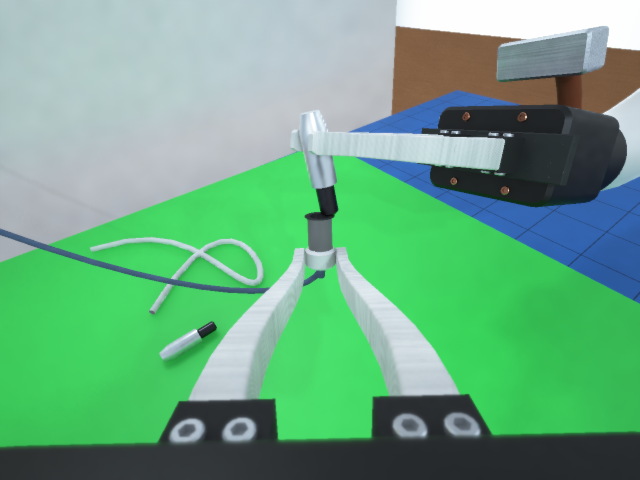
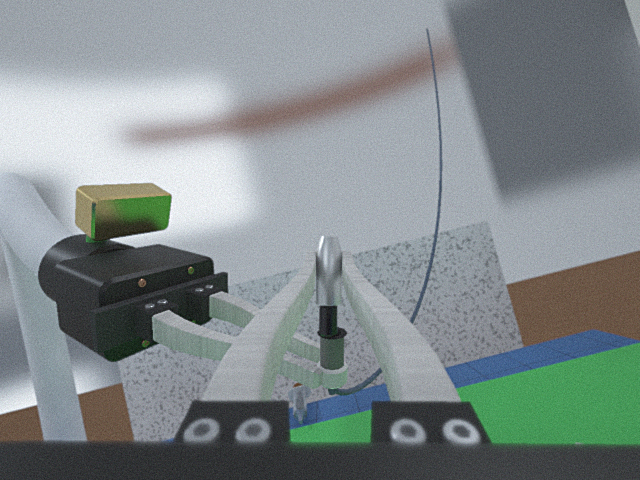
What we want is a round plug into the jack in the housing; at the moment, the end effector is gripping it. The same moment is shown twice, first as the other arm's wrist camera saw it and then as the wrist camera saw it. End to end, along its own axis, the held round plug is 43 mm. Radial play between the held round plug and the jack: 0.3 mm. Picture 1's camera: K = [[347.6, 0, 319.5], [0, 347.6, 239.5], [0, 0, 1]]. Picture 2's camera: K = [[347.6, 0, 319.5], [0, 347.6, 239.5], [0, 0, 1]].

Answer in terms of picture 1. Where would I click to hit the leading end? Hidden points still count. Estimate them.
(330, 213)
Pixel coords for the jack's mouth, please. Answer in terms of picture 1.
(319, 216)
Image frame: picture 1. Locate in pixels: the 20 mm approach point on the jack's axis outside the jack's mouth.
(318, 170)
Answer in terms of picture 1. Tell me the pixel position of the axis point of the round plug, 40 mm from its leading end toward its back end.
(311, 121)
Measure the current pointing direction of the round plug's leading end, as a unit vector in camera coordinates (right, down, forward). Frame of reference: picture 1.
[0.20, 0.88, 0.43]
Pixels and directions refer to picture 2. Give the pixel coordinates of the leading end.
(328, 335)
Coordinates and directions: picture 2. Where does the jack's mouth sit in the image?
(332, 332)
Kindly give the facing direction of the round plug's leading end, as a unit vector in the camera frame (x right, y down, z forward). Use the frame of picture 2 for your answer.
[-0.01, 1.00, -0.02]
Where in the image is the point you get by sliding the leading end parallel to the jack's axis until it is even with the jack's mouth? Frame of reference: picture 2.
(328, 337)
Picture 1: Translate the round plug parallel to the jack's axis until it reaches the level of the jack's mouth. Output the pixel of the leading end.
(330, 215)
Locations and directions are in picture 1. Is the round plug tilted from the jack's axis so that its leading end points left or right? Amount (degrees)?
right, 9.9°
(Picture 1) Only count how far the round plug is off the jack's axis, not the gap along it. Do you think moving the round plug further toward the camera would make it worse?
No
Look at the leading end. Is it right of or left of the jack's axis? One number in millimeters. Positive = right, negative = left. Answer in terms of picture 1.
4.7
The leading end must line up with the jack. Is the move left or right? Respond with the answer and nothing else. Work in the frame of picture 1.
left
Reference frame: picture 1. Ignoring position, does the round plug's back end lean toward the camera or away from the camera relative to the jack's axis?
toward
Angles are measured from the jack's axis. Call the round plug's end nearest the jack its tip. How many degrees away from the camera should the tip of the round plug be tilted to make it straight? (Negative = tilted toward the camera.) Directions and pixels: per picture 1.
-5.4°
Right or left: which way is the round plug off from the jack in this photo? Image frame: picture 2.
It's off to the left.
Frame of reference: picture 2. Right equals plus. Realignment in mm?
1.8 mm
